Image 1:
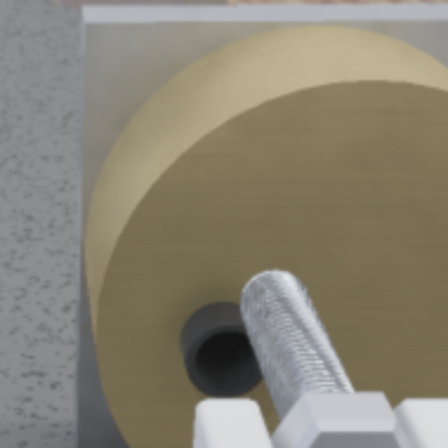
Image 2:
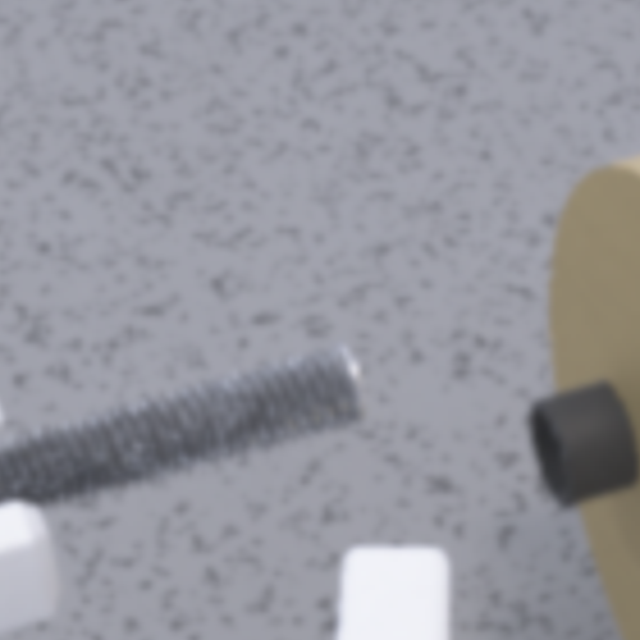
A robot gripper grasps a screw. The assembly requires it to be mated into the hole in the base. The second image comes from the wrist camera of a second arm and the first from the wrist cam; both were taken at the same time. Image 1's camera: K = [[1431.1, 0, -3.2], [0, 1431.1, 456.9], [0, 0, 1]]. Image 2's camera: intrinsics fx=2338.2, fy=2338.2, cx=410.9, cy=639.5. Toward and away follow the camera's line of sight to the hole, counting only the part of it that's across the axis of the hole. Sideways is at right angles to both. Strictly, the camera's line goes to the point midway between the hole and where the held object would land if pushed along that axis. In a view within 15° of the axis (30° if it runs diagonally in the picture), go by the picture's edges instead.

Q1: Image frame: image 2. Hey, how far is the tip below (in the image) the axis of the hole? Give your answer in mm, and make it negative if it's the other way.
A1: -14.9
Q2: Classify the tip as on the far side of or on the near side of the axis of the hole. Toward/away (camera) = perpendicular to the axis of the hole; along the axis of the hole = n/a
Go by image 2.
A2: Near side
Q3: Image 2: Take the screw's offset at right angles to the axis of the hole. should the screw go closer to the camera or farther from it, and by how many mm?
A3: farther from the camera, 14.6 mm
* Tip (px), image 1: (272, 300)
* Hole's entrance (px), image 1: (227, 361)
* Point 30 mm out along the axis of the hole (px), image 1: (254, 442)
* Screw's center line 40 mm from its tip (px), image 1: (323, 422)
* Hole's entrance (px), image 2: (548, 454)
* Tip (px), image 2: (352, 383)
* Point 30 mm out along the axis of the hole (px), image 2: (324, 521)
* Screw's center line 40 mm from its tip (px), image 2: (22, 477)
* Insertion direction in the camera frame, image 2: [0.94, -0.29, 0.20]
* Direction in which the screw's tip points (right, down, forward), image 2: [0.94, -0.29, 0.20]
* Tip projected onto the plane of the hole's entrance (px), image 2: (548, 327)
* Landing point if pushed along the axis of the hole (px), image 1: (248, 244)
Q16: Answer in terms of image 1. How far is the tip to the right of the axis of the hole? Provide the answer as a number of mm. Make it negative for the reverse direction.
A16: 9.7
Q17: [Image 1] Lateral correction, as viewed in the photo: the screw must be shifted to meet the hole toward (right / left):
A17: Left
